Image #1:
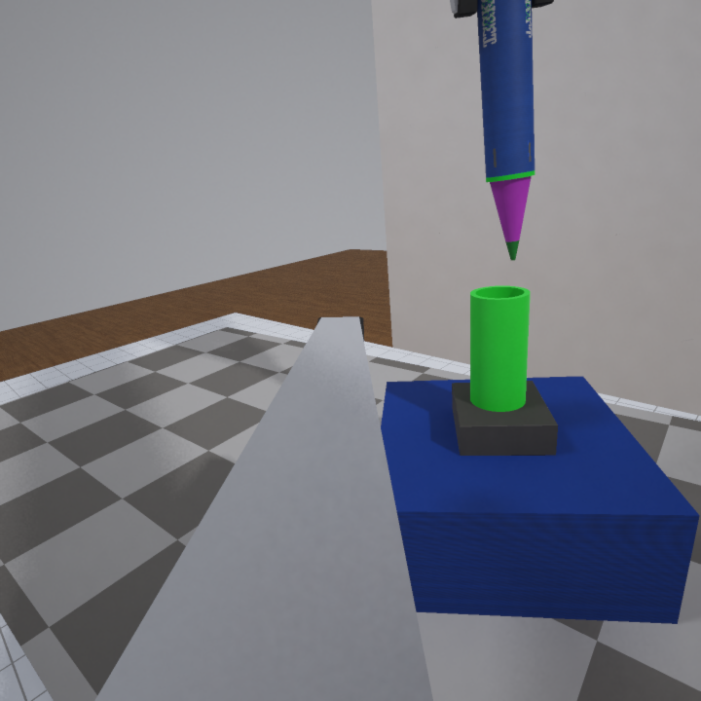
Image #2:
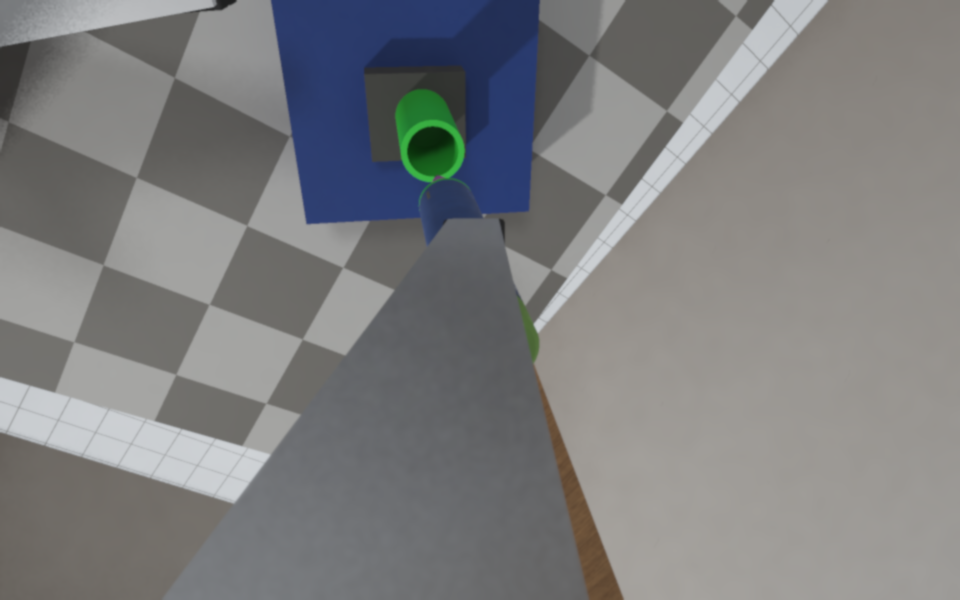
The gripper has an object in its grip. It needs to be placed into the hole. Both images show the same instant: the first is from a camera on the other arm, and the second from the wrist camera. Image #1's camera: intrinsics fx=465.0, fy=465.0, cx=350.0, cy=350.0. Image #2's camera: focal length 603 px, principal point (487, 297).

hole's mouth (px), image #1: (499, 292)
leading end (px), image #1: (513, 260)
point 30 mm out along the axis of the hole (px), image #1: (501, 216)
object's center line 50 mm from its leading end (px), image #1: (508, 122)
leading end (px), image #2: (437, 176)
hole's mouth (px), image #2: (432, 151)
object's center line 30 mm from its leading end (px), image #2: (446, 204)
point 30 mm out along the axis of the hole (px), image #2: (441, 180)
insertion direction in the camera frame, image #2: [-0.17, -0.52, 0.84]
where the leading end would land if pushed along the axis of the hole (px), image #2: (434, 164)
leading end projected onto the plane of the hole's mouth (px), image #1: (512, 291)

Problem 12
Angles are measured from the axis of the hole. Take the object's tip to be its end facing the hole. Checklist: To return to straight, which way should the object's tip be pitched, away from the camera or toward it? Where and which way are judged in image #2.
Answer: The tip should be pitched 4° toward the camera.

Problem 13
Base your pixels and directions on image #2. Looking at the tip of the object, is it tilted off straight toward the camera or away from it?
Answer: Away

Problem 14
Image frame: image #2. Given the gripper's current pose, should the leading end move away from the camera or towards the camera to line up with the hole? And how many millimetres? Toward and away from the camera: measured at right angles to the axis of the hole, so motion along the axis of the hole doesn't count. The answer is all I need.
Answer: towards, 5 mm

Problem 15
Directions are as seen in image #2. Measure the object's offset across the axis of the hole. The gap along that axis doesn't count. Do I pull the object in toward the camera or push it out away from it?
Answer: Pull it in toward the camera, 5 mm.

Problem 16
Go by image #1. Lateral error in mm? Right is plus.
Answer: 5 mm
